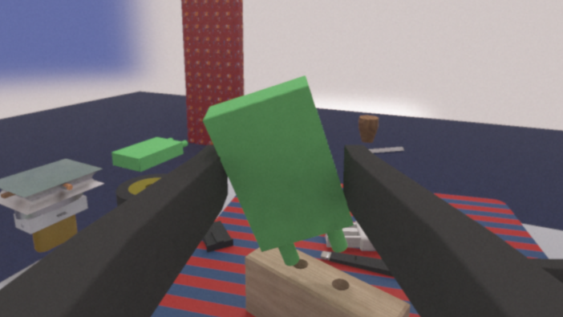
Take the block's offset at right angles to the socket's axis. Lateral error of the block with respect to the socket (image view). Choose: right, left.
Left

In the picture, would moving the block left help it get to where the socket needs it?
No

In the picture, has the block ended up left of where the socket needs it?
Yes

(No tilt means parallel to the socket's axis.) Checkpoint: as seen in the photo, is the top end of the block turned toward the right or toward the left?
left

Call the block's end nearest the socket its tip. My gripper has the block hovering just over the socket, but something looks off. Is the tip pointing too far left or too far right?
Too far right.

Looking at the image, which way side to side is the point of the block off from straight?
Right

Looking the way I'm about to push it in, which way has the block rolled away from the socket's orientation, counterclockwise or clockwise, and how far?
Counterclockwise, 40°.

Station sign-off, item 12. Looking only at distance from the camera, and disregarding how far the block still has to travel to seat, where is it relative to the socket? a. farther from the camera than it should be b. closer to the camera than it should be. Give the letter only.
b

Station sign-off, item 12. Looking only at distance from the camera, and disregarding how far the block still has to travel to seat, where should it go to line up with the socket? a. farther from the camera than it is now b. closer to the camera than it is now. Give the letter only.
a

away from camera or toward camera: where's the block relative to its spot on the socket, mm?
toward camera, 3 mm

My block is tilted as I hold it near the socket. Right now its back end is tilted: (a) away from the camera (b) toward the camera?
b

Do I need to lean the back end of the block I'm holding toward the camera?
No.
